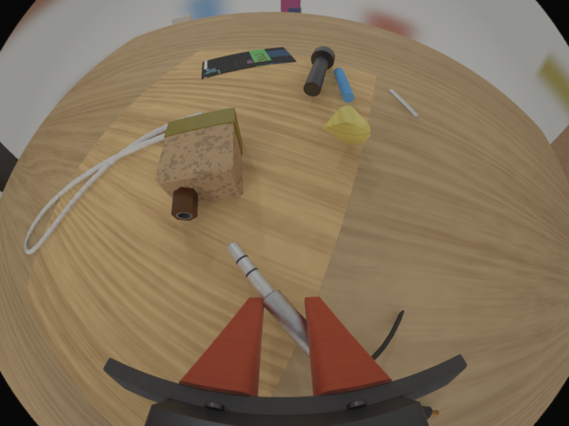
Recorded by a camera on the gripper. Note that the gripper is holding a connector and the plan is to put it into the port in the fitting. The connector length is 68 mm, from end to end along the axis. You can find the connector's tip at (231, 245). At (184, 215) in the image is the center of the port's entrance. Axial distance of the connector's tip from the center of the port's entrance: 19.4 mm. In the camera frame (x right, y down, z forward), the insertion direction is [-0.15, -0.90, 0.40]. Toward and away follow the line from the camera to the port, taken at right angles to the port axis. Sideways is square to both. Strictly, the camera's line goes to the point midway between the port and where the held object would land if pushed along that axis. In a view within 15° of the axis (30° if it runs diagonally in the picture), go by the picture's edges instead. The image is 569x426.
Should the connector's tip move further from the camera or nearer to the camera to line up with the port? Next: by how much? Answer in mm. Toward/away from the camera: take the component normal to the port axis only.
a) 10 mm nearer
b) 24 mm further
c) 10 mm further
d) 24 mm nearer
c

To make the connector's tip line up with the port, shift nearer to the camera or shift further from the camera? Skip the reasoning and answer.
Further
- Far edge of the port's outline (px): (184, 218)
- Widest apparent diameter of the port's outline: 13 px
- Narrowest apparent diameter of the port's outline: 5 px
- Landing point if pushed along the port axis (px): (229, 207)

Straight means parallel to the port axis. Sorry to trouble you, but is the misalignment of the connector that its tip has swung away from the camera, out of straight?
Yes
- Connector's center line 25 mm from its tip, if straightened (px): (236, 299)
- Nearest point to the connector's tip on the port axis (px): (183, 251)
